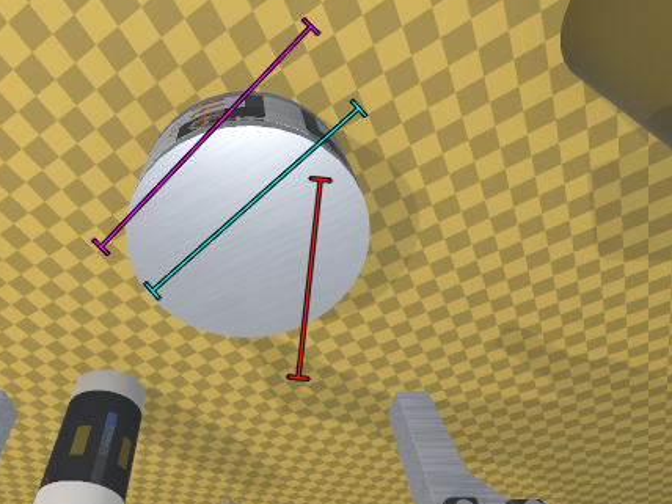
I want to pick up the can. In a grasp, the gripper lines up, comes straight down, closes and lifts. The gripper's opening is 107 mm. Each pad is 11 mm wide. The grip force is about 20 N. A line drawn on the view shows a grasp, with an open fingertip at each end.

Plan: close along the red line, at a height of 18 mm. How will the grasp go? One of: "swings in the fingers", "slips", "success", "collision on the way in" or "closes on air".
collision on the way in
